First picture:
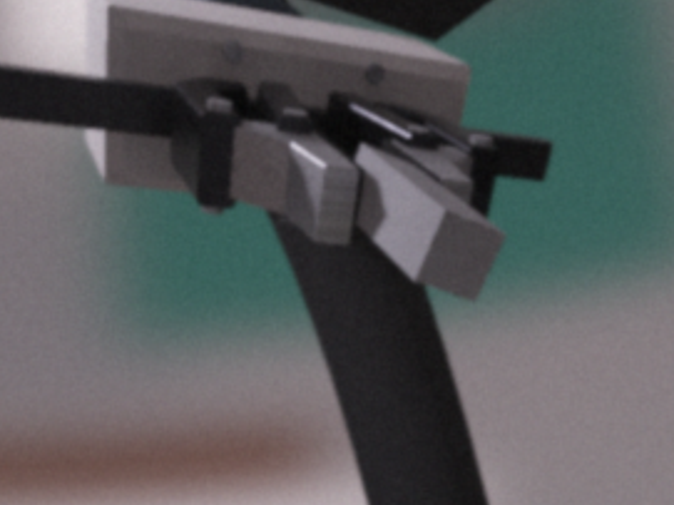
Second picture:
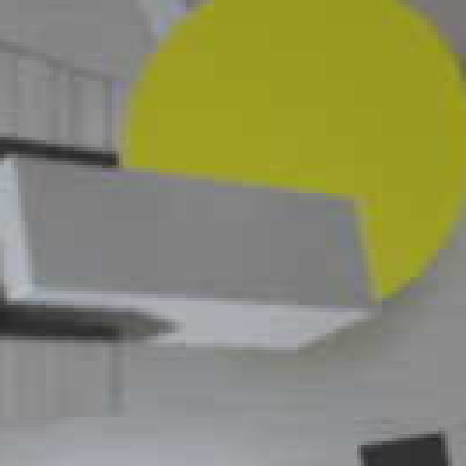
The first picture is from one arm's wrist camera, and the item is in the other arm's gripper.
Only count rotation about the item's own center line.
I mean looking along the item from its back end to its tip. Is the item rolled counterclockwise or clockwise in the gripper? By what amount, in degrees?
14° counterclockwise

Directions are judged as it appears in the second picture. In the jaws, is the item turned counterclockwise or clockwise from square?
Counterclockwise

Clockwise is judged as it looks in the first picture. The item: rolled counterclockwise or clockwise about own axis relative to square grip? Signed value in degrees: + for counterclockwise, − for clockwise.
-14

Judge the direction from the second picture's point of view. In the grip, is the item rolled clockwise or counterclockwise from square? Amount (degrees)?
14° counterclockwise
